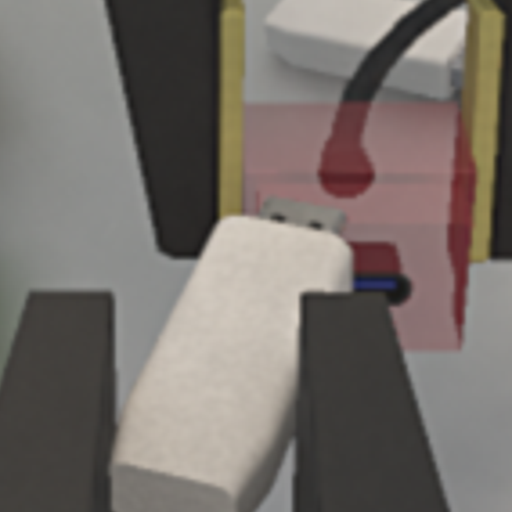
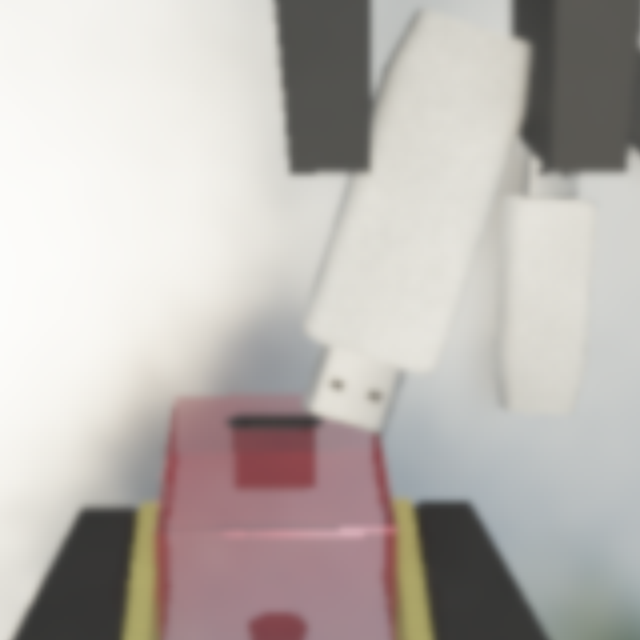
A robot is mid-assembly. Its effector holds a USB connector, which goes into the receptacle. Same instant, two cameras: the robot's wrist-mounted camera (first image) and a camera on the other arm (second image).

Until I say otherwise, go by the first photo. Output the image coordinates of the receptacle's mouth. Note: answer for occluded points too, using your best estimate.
x=363, y=289

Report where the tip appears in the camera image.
x=306, y=211

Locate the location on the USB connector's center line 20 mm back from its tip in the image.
x=242, y=350

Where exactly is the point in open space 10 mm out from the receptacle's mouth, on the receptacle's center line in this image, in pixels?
x=371, y=346

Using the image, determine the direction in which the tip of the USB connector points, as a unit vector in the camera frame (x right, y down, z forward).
[0.31, -0.56, 0.77]

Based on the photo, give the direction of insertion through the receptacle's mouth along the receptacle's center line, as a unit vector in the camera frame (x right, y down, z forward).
[-0.01, -0.46, 0.89]

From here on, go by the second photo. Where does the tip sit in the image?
x=343, y=420

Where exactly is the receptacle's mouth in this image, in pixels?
x=274, y=421

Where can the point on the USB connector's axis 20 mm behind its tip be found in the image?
x=411, y=216

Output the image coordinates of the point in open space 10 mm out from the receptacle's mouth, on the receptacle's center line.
x=272, y=328

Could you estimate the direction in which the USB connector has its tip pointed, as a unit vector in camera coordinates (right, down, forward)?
[-0.30, 0.92, 0.23]

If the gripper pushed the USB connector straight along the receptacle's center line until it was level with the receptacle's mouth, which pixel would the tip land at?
x=343, y=469

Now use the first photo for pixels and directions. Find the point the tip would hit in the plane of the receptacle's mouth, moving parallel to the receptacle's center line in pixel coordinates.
x=303, y=185

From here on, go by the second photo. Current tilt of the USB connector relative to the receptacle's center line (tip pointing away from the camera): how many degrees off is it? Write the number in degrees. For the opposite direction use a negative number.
-9

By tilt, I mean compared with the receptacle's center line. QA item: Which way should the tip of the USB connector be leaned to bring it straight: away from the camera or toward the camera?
The tip should be leaned 9° away from the camera.

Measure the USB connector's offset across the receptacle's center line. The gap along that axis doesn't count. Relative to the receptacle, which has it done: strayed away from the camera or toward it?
toward

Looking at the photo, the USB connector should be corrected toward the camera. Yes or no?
No

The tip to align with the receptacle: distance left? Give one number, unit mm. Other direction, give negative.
6.7

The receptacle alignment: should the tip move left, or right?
left

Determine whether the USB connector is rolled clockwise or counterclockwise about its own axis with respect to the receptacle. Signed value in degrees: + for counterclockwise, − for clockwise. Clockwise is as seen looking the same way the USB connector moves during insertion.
0

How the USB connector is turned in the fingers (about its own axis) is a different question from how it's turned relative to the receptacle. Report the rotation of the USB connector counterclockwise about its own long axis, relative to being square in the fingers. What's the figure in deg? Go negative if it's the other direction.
1

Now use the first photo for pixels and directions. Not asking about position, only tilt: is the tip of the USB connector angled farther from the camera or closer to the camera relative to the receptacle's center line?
closer

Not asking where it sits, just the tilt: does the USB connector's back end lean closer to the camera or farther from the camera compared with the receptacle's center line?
farther

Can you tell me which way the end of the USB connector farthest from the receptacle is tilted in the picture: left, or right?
Left

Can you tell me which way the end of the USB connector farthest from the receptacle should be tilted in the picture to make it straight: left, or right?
Right
